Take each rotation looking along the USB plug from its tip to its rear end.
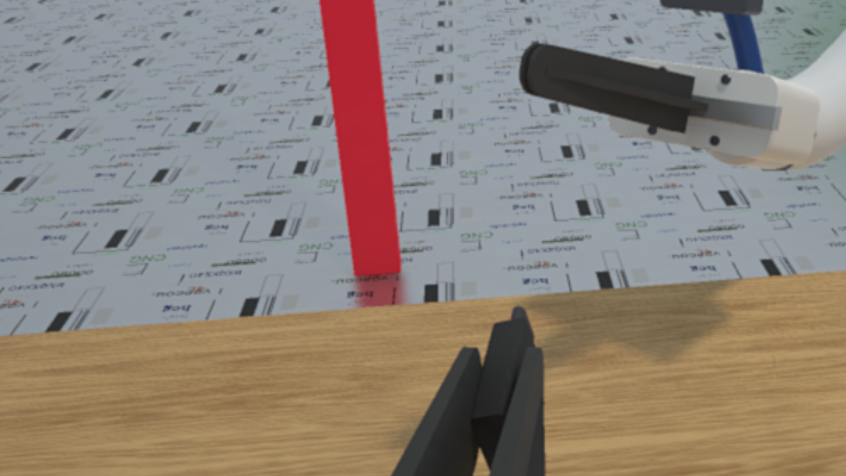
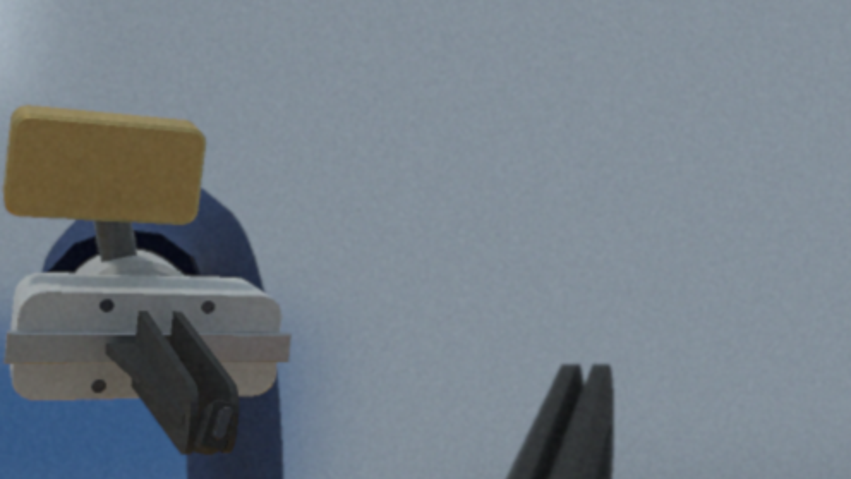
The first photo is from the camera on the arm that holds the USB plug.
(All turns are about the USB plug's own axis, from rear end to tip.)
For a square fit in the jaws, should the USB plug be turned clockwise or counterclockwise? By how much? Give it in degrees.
counterclockwise, 15°
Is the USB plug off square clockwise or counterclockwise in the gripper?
clockwise
